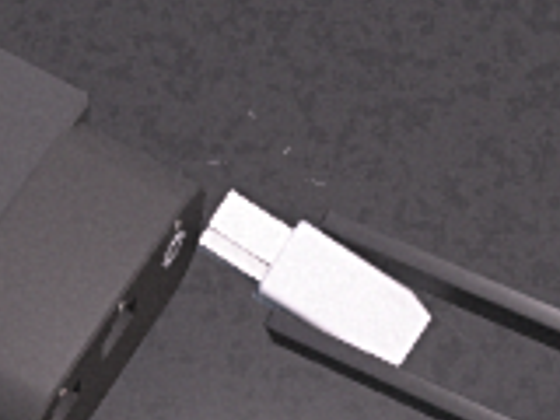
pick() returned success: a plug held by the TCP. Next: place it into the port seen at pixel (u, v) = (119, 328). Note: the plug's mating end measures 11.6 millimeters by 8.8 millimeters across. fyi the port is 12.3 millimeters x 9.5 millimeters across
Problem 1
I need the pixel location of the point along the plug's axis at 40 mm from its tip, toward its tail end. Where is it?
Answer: [379, 326]
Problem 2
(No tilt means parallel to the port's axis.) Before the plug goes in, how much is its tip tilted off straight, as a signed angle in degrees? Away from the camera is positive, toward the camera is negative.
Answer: -9°
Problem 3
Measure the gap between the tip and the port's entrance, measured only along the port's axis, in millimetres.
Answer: 3.5 mm
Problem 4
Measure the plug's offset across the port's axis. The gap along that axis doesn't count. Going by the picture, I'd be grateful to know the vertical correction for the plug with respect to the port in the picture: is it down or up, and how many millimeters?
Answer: Down, 27.1 mm
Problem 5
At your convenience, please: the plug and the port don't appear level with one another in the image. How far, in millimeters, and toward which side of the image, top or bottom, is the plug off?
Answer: Toward the top, 27.1 mm
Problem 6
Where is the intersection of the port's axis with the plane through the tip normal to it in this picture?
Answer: [134, 337]
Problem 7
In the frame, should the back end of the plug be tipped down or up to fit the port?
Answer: up
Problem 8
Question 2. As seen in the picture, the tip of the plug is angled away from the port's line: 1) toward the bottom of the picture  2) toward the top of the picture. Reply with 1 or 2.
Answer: 2
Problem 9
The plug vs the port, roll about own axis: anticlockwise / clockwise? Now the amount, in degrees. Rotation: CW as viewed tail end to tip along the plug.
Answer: anticlockwise, 18°
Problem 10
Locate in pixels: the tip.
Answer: [213, 219]
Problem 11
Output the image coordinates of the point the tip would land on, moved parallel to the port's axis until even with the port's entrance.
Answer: [198, 212]
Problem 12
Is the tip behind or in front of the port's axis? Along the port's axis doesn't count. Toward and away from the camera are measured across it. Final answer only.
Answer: behind
